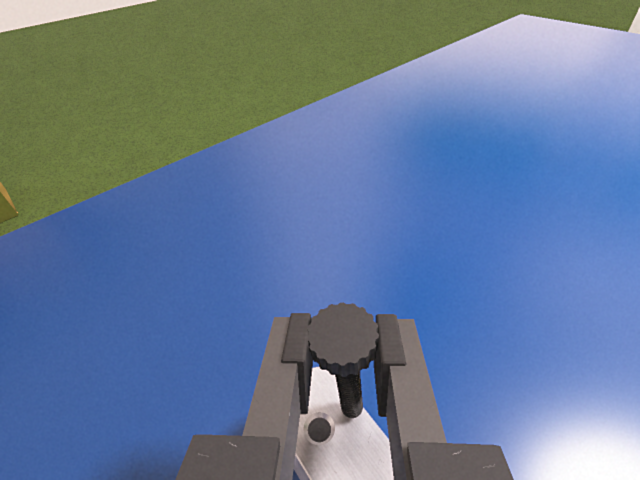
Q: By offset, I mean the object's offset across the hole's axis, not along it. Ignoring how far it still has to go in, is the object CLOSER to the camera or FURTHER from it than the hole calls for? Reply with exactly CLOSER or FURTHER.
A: FURTHER
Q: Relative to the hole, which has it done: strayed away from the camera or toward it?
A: away
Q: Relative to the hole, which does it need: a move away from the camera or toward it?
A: toward
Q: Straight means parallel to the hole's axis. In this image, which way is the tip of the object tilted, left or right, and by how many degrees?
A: Right, 4 degrees
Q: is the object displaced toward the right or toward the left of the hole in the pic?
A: toward the right
